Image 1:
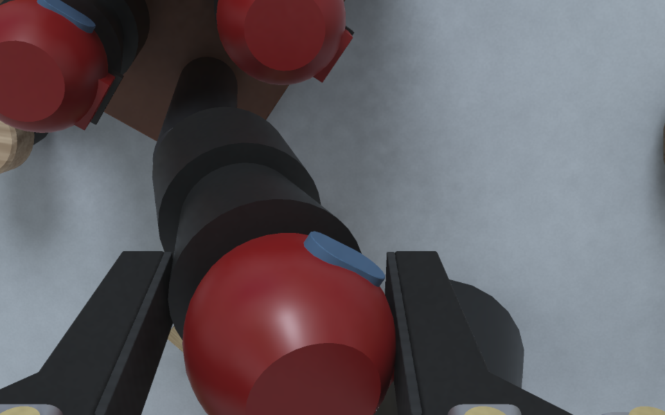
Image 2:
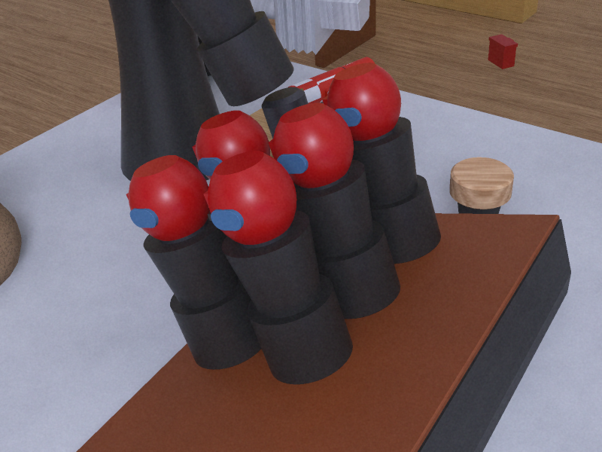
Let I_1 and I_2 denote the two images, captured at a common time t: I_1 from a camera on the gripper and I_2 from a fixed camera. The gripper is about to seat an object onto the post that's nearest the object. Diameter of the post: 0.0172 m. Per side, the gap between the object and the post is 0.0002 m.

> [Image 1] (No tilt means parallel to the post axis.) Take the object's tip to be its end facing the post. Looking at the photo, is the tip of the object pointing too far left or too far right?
It's pointing too far left.
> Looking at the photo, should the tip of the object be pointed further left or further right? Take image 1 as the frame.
It should be pointed further right.
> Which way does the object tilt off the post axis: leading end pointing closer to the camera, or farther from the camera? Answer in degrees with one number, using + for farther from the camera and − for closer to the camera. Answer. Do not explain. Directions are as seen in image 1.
3
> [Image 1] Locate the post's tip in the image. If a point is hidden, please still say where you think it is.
(193, 165)
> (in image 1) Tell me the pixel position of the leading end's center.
(223, 174)
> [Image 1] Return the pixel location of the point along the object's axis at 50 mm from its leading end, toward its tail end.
(274, 301)
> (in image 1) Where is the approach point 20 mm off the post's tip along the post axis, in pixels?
(186, 206)
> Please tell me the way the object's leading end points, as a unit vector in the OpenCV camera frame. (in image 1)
[-0.28, -0.40, 0.87]
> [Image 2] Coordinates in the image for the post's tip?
(281, 94)
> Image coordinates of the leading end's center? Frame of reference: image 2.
(261, 86)
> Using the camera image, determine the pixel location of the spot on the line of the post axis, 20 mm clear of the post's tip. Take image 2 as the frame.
(264, 43)
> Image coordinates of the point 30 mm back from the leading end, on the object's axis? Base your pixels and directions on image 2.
(221, 14)
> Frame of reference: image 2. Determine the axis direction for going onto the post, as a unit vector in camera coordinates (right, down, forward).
[0.30, 0.85, 0.42]
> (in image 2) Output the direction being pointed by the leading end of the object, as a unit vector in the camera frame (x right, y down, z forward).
[0.45, 0.78, 0.42]
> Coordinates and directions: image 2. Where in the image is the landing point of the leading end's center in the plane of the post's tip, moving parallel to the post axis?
(265, 98)
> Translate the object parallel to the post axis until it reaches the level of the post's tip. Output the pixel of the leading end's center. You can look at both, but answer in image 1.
(224, 165)
